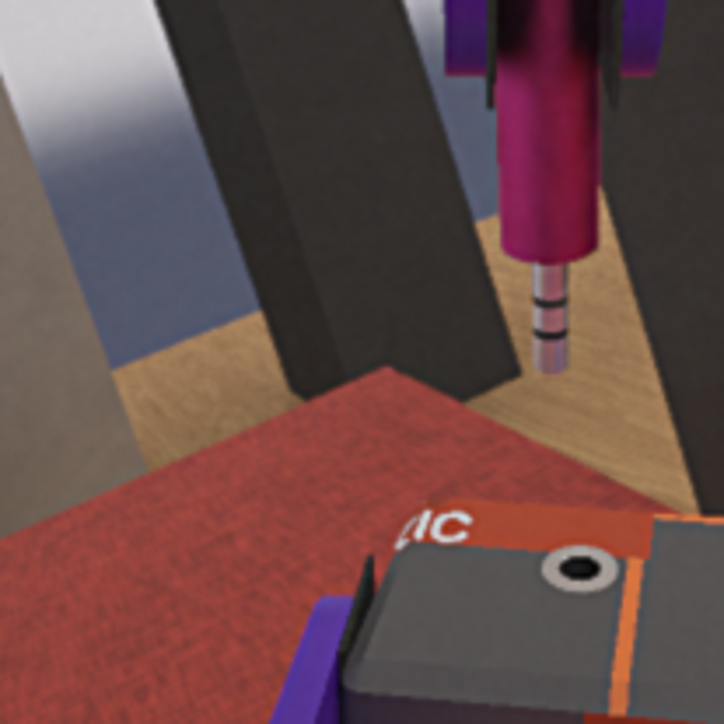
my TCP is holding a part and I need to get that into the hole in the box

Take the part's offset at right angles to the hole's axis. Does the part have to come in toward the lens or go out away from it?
in

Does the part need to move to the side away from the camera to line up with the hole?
No

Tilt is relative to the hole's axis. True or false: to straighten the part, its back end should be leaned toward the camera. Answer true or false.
false

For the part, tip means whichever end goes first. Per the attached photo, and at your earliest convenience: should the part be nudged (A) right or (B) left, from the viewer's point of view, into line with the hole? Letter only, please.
A

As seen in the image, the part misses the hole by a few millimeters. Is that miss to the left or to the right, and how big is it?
To the left, 3.2 mm

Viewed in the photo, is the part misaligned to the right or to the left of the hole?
Left
